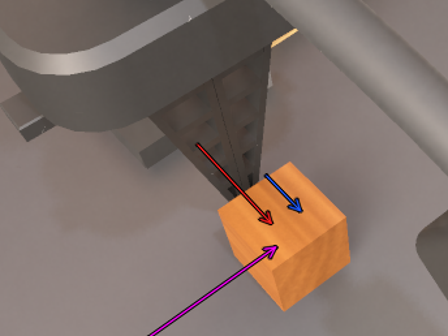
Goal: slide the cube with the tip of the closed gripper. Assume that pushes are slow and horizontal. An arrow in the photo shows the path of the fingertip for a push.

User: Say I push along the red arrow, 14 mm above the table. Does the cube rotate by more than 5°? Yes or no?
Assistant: No
